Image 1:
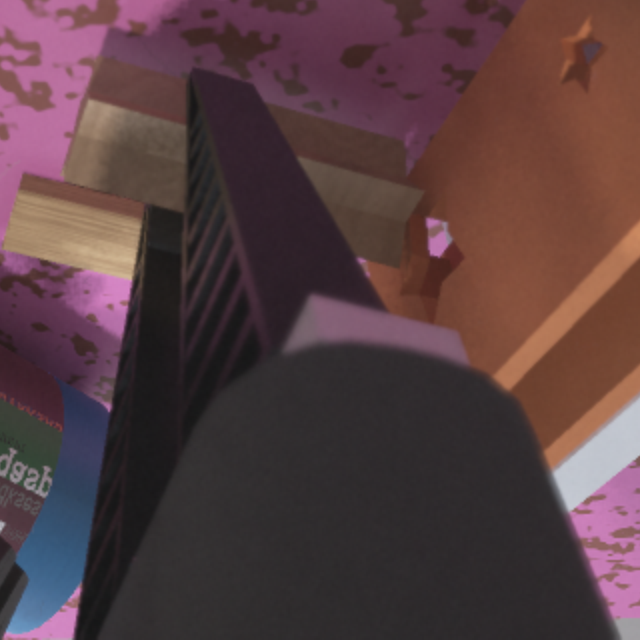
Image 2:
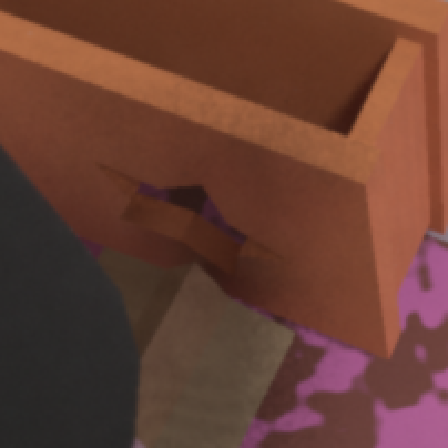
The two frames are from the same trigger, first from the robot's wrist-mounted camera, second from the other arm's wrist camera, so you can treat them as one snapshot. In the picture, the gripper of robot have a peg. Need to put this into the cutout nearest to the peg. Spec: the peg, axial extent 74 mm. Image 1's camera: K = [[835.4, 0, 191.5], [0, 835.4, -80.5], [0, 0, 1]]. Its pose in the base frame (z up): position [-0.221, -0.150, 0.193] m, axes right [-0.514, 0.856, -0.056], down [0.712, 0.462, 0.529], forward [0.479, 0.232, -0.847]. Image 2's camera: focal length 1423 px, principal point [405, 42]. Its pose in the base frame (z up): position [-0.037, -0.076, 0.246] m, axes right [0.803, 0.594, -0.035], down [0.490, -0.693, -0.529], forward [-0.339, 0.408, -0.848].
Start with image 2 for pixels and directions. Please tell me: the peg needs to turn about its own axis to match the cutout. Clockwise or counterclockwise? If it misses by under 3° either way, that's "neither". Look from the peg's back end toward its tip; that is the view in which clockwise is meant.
clockwise
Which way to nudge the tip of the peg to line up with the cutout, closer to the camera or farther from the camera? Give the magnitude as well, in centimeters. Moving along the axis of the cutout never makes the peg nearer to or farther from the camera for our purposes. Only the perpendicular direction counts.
closer, 1.14 cm
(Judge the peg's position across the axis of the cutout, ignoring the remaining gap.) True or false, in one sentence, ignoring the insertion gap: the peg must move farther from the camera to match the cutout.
False, it must not move farther from the camera.
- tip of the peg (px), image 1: [392, 207]
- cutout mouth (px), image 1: [429, 255]
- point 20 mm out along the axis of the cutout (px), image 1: [341, 232]
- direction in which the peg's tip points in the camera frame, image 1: [0.95, 0.29, 0.12]
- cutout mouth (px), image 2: [187, 221]
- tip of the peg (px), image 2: [201, 300]
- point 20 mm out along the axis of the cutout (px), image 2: [111, 359]
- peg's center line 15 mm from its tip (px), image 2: [147, 400]
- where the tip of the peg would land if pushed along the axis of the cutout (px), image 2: [218, 267]
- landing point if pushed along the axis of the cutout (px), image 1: [414, 212]
